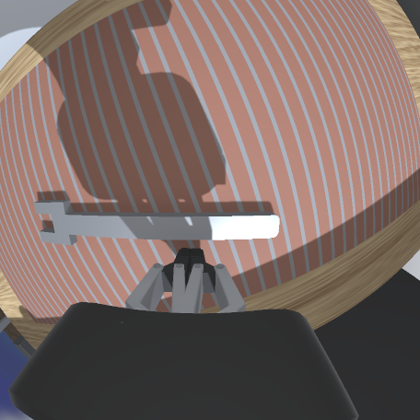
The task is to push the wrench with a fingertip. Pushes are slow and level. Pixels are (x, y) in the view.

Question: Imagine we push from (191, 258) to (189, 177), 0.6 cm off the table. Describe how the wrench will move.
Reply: It slides, and turns counterclockwise by about 25° (seen from above).
